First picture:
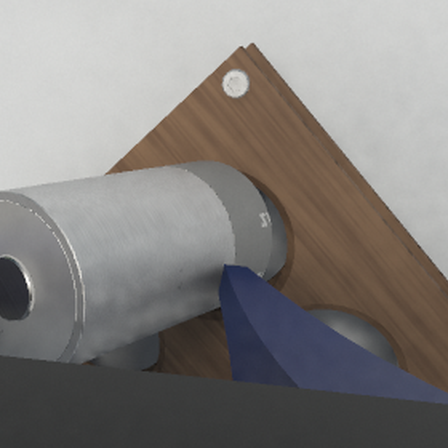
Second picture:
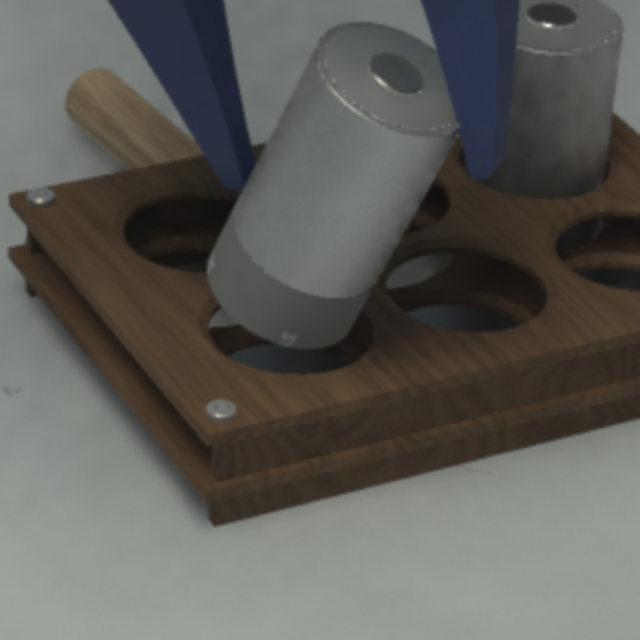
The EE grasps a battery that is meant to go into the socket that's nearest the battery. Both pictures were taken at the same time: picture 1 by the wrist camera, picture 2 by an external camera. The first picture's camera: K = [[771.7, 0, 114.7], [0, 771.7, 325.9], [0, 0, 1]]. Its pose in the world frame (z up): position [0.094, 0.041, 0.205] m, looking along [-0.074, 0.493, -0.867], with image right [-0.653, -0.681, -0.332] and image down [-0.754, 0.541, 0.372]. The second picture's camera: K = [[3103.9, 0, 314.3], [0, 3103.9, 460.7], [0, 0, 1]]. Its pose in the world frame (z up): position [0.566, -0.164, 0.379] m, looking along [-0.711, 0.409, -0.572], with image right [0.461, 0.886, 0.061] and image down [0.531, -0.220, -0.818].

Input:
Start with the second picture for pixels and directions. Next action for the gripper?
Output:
Swing the battery's back end 19° to the left and 9° further from the camera, pivoting on its leading end. Move the battery 2.8 mm to the right and 5.9 mm further from the camera. Then slide it straight in.

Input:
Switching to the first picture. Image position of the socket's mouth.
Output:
[213, 246]

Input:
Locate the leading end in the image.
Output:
[208, 233]

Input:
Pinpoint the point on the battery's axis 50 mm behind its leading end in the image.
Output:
[56, 275]

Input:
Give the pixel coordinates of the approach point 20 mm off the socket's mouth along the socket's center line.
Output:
[193, 271]

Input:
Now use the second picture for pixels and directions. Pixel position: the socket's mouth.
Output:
[291, 323]

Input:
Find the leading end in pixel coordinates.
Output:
[280, 292]

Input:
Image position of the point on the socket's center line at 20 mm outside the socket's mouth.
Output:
[297, 242]

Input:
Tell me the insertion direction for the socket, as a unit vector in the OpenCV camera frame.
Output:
[-0.06, 0.82, 0.57]

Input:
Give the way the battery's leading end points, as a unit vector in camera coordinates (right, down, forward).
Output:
[-0.37, 0.66, 0.66]

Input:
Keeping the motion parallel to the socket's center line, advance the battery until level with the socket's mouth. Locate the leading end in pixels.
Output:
[277, 337]

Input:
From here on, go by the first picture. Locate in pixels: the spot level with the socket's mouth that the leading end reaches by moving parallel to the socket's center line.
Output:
[219, 221]

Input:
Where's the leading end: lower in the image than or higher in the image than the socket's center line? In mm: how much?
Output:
higher, 6.4 mm

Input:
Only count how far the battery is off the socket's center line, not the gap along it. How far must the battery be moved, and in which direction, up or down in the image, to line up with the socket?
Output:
6.4 mm down
